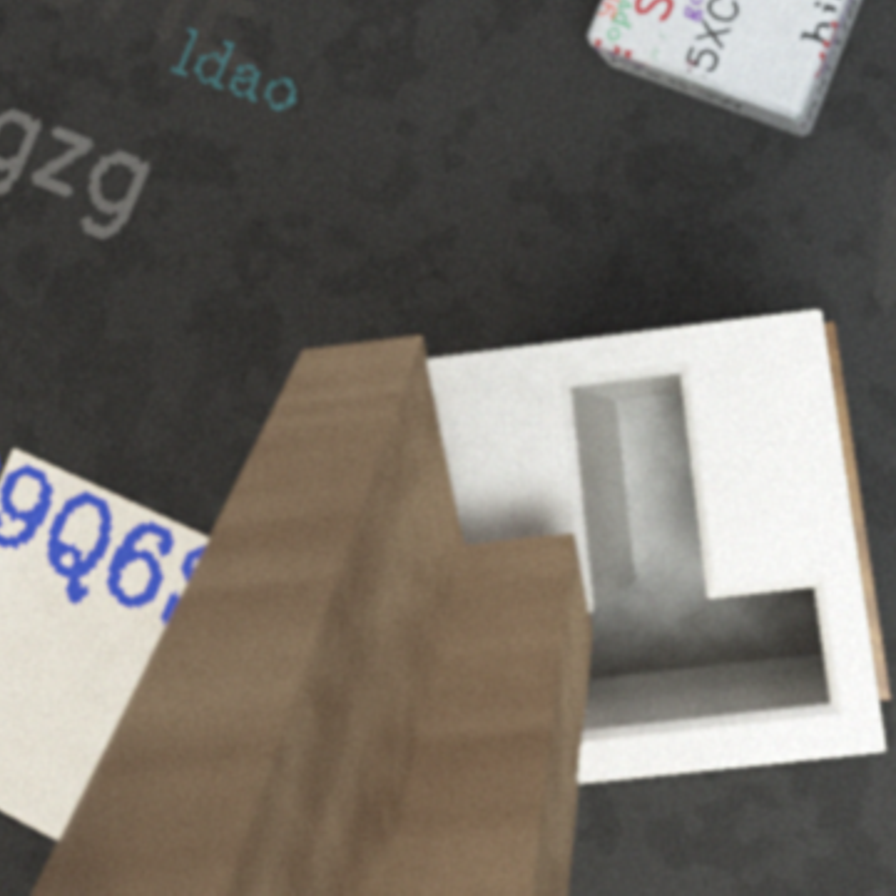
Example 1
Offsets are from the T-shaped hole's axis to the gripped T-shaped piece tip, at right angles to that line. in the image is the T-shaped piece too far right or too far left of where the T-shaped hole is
too far left

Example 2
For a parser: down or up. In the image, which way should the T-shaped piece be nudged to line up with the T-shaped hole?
down

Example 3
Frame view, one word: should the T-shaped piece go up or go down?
down

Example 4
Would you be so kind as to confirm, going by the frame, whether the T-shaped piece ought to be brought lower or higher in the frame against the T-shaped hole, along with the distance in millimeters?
Lower, 5.3 mm

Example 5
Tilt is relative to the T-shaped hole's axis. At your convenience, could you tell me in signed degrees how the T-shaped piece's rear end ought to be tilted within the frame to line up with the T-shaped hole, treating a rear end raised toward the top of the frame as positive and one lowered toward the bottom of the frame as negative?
+30.5°

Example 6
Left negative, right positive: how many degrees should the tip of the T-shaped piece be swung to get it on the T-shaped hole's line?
2.9°

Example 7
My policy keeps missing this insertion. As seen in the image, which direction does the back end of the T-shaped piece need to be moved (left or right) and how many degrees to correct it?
Left, 2.9 degrees
